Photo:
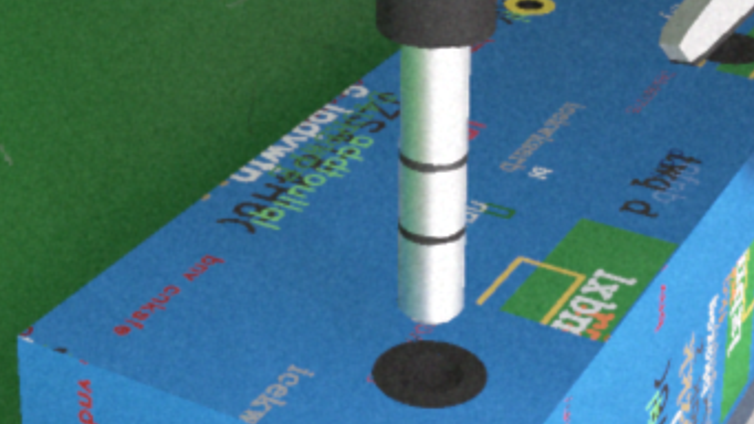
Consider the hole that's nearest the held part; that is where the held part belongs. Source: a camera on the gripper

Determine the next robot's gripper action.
It's lined up and straight, so push it straight in.
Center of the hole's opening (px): [429, 373]
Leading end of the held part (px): [430, 311]
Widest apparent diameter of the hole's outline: 68 px
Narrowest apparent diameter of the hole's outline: 40 px
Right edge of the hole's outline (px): [463, 375]
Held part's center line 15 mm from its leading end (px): [432, 171]
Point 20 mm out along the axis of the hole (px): [433, 190]
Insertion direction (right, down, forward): [0.00, 0.96, 0.29]
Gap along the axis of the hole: 7 mm
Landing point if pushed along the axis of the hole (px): [428, 373]
